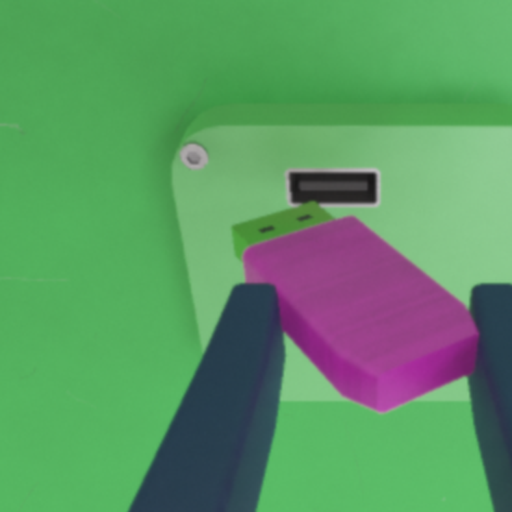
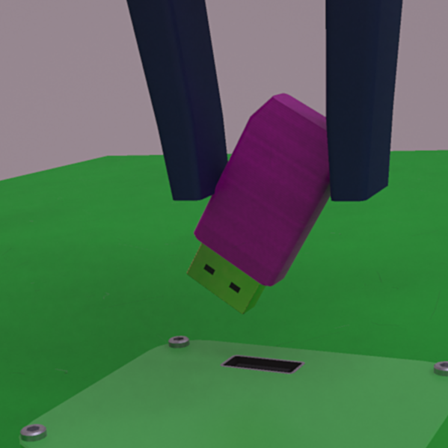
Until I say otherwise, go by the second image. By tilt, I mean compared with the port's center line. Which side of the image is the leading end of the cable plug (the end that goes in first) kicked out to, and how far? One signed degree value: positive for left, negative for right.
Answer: 28°

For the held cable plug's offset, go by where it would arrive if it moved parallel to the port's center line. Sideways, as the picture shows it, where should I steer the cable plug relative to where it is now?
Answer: Further right

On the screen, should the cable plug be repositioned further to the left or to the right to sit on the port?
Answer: It should be repositioned further to the right.

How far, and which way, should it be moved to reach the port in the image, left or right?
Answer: 8 mm right

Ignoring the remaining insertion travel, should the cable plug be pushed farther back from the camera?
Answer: No.

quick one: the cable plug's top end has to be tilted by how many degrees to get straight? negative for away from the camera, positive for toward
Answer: -17°

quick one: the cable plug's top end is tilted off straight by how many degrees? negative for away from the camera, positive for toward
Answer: +17°

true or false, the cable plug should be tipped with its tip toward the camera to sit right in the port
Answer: true
